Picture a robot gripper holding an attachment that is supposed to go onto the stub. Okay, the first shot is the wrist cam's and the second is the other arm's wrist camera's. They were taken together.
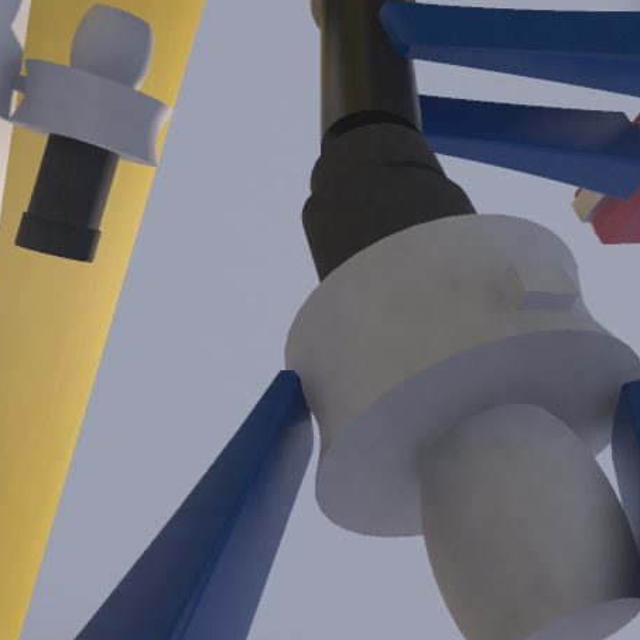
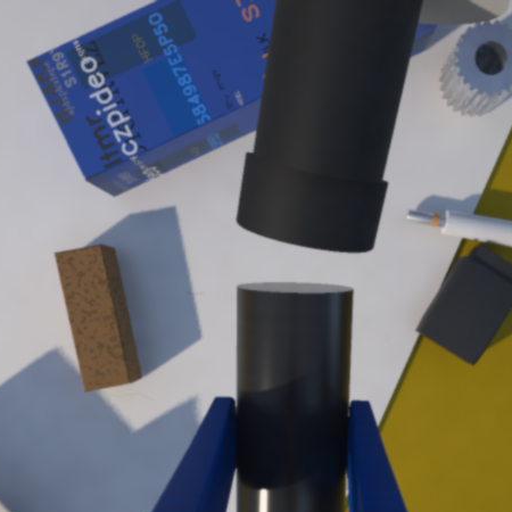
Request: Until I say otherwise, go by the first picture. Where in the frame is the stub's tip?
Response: [373, 151]
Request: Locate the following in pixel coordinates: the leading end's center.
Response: [374, 177]
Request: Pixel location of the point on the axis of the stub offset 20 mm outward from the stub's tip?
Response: [377, 217]
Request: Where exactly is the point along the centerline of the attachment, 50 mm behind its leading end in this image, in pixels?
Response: [451, 359]
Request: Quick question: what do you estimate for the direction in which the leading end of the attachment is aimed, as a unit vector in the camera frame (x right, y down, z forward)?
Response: [-0.35, -0.70, 0.62]
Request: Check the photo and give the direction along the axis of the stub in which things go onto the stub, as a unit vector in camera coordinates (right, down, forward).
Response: [-0.13, -0.79, 0.60]
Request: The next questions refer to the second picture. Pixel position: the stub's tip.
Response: [295, 287]
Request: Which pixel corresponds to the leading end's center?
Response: [305, 234]
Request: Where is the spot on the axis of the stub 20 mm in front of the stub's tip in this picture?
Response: [297, 181]
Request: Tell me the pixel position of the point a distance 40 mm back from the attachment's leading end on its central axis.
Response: [348, 5]
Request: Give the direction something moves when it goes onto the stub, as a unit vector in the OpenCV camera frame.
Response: [-0.03, 0.98, 0.18]
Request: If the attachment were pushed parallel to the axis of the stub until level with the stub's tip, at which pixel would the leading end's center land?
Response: [304, 286]
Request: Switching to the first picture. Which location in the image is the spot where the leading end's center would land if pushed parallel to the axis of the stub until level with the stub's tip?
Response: [372, 144]
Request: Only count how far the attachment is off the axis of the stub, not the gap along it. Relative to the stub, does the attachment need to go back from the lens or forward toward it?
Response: Back from the lens, 1.9 mm.
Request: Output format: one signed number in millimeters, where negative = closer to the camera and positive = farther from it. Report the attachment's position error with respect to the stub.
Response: -1.9
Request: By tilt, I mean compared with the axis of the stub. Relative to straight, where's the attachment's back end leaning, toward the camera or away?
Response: It's leaning toward the camera.
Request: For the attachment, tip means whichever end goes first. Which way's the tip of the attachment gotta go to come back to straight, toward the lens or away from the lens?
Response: Toward
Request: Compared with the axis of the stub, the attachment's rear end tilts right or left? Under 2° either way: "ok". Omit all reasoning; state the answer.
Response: right
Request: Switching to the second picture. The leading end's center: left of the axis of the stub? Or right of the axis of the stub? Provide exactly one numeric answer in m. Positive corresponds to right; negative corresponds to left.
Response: 0.0017
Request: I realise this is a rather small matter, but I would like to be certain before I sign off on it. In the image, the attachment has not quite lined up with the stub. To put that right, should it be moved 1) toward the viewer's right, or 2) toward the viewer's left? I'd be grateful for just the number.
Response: 2
